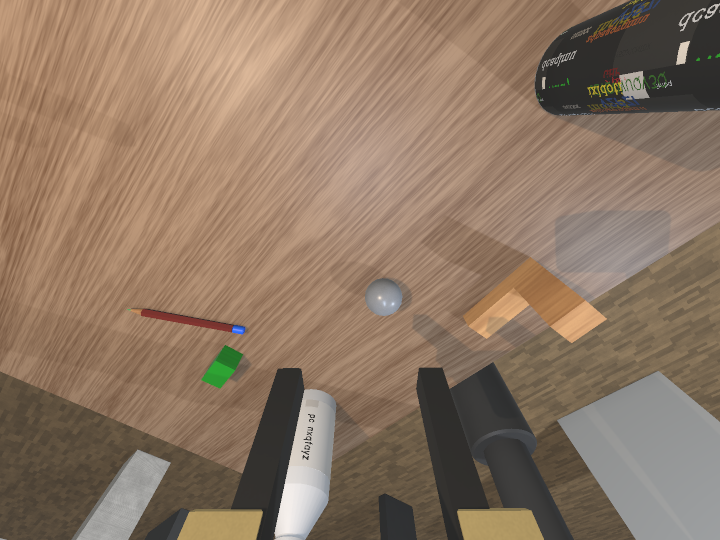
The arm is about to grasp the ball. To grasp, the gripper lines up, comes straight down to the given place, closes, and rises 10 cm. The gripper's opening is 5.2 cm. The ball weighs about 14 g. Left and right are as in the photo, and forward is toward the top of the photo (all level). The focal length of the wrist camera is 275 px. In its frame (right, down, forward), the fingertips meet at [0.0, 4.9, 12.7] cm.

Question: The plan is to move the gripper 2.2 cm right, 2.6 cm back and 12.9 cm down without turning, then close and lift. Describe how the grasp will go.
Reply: It slips out as the fingers close.

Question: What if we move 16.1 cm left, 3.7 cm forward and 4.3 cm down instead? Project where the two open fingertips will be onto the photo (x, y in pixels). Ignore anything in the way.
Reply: [9, 262] and [106, 261]

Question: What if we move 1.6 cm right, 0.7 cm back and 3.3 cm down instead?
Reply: [342, 337] and [431, 337]

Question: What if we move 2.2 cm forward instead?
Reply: [298, 338] and [421, 338]

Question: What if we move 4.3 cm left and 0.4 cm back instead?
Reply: [213, 381] and [324, 381]
